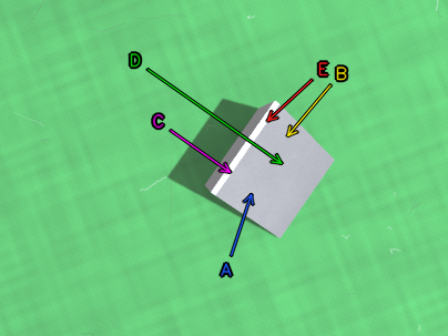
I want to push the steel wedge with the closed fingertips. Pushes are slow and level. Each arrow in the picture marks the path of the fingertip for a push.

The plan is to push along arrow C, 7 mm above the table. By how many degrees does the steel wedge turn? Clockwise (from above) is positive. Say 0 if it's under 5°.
-28
